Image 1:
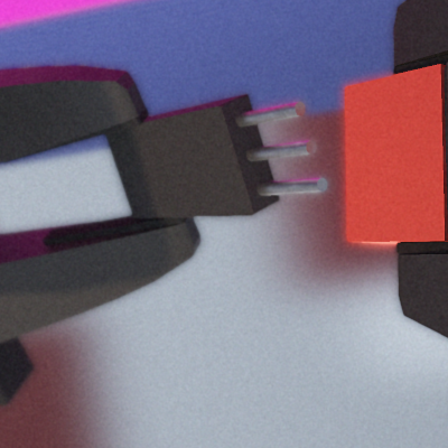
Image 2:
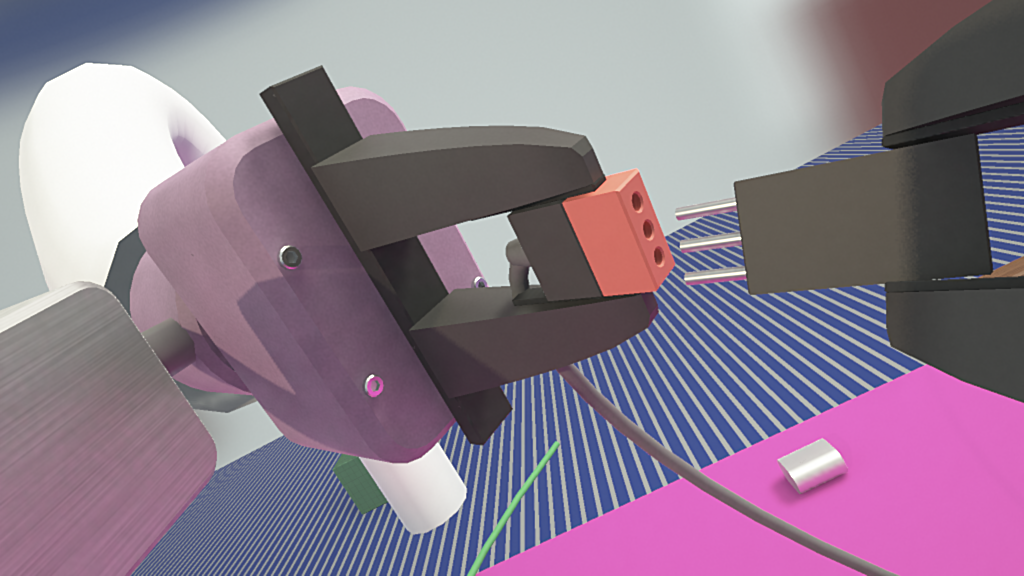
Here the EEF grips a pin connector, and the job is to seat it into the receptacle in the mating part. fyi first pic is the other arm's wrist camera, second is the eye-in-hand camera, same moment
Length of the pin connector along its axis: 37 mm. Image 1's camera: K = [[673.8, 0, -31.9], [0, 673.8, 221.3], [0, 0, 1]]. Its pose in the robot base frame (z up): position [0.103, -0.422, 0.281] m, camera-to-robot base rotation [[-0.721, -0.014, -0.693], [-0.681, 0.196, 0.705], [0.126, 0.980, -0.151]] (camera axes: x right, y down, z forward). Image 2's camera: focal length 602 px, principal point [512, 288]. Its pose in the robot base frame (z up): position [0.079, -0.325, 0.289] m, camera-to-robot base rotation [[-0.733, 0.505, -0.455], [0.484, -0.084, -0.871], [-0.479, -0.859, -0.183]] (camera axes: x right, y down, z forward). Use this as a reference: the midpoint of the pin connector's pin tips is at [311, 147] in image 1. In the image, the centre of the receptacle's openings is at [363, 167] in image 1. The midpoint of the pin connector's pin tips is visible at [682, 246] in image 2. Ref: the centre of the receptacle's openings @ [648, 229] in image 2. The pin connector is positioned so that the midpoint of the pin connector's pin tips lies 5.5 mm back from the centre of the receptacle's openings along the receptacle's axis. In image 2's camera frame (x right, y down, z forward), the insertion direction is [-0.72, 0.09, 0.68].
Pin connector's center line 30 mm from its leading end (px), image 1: [156, 166]
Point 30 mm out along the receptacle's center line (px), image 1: [176, 189]
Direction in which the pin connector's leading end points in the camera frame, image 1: [0.40, 0.00, -0.92]
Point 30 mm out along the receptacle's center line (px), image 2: [855, 193]
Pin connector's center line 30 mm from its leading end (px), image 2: [912, 213]
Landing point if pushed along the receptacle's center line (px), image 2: [651, 251]
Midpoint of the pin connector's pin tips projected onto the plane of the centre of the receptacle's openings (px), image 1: [354, 140]

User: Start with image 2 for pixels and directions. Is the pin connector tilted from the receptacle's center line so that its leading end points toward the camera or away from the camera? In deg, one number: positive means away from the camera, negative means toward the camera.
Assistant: -5.8

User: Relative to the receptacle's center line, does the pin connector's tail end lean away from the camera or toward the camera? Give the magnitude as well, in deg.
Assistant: Away, 5.8°

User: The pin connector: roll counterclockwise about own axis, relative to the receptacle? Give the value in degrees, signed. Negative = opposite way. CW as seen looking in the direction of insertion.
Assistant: -25.0

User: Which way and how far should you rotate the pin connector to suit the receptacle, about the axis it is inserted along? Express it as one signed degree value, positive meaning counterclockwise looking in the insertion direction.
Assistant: +25.0°

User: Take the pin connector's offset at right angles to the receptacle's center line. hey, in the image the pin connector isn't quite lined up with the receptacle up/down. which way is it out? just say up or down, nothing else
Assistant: down

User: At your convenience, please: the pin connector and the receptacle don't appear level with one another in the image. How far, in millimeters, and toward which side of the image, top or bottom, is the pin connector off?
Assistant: Toward the bottom, 3.5 mm

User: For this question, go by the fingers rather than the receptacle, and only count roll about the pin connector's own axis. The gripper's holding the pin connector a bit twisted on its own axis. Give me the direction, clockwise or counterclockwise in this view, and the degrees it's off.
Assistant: Counterclockwise, 9.6°

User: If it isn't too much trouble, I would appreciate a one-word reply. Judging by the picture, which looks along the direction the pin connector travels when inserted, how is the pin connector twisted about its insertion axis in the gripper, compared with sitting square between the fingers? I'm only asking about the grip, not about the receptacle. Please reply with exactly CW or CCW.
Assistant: CCW

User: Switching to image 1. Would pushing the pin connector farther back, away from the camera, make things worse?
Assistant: No

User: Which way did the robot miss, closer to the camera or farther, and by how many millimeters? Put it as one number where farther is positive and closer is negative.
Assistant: -1.1 mm

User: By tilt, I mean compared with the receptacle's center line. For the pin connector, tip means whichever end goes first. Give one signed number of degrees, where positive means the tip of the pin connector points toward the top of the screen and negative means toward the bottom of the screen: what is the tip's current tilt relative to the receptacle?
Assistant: -1.7

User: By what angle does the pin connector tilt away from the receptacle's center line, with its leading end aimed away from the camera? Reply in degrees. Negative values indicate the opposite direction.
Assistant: -5.5

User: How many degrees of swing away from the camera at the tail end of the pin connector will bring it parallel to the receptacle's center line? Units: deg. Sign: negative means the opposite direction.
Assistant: -5.5
